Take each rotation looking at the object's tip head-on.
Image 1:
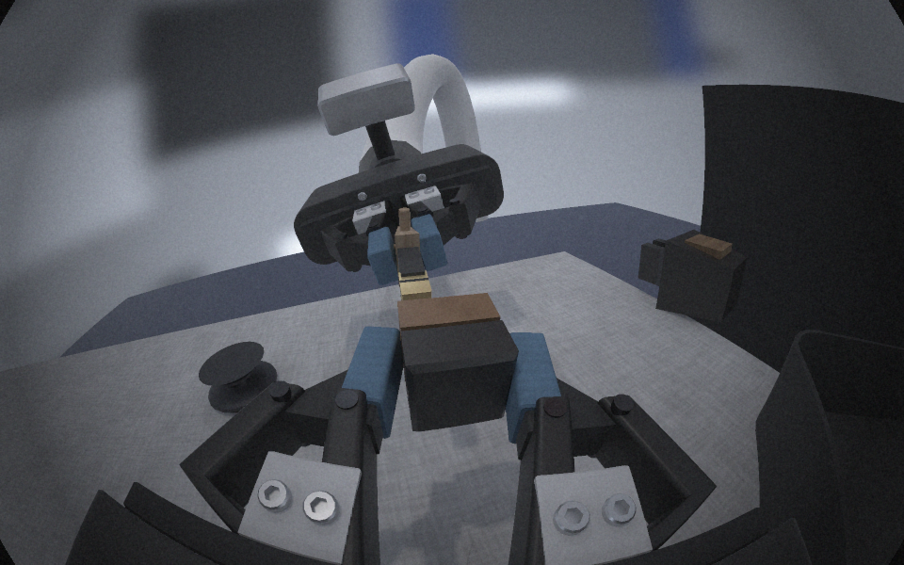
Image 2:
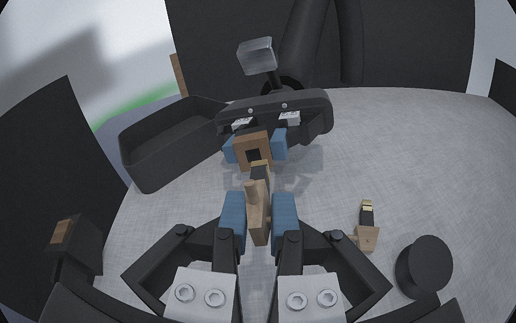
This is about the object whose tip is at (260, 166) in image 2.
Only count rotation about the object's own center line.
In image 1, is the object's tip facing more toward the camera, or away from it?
Toward
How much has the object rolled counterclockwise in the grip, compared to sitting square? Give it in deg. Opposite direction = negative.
-13
